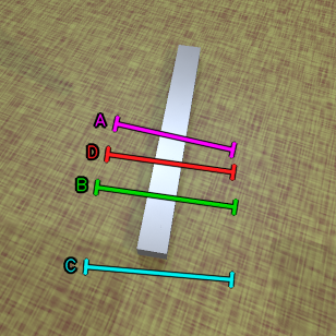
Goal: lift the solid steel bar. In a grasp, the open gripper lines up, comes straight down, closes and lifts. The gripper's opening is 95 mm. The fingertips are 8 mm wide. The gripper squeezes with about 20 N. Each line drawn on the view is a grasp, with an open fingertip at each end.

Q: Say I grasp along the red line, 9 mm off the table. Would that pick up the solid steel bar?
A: Yes
